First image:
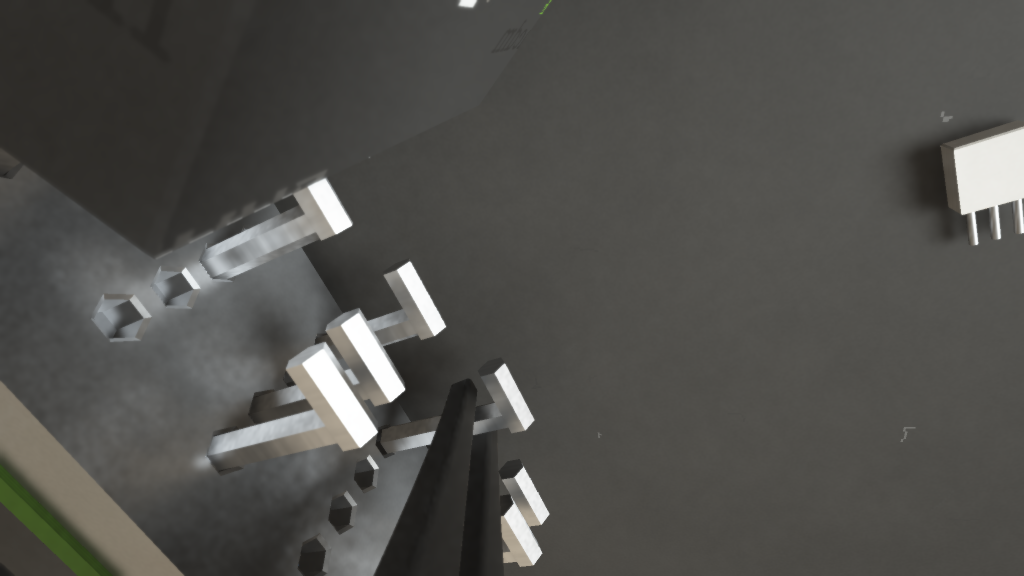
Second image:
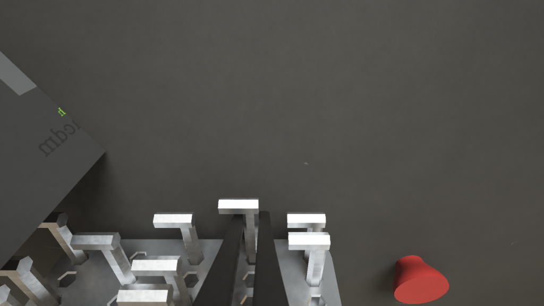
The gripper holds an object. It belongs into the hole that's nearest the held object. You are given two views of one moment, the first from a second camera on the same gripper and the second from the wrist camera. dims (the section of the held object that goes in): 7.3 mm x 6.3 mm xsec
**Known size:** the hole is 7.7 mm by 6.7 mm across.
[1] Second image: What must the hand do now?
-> It's lined up and straight, so slide it straight in.
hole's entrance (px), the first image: x=386, y=440
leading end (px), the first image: x=387, y=440
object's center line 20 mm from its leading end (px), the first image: x=450, y=425
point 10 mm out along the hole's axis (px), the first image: x=417, y=433
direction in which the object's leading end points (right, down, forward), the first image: [-0.89, 0.29, 0.36]
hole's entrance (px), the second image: x=253, y=258
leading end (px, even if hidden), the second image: x=253, y=257
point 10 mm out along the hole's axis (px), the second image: x=252, y=246
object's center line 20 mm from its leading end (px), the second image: x=251, y=232
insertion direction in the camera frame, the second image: [0.00, 0.82, 0.57]
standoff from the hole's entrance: 0.02 cm
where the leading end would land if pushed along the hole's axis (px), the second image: x=253, y=257
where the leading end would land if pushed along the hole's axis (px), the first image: x=387, y=440
